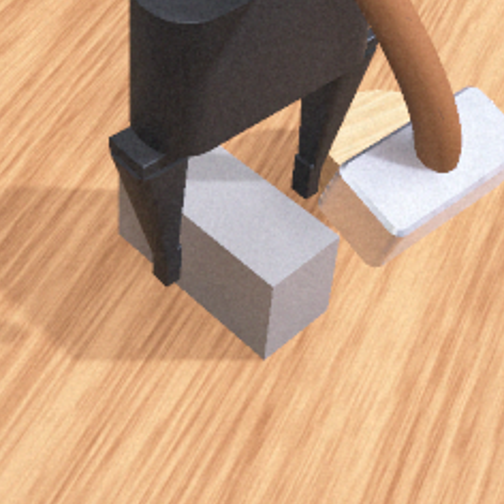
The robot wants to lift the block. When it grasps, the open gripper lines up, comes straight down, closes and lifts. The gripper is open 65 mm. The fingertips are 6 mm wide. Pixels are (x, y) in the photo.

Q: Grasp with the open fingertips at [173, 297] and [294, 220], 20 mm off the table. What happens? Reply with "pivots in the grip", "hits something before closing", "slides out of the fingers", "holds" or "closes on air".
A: holds
